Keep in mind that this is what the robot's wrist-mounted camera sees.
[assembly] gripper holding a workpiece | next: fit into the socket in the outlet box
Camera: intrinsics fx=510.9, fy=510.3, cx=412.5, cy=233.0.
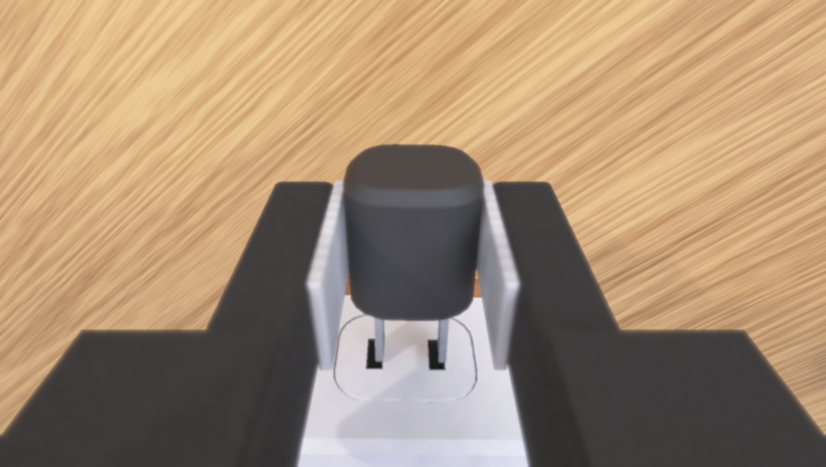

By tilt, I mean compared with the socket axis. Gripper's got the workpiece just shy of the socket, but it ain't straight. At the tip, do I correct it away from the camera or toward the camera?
Away
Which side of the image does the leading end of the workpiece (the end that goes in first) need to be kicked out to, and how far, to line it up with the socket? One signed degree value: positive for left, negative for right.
1.7°
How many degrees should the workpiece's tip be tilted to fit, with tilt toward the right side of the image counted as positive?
-1.7°
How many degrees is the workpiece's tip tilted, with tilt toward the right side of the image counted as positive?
1.7°
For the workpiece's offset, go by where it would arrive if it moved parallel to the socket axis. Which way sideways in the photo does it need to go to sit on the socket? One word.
left
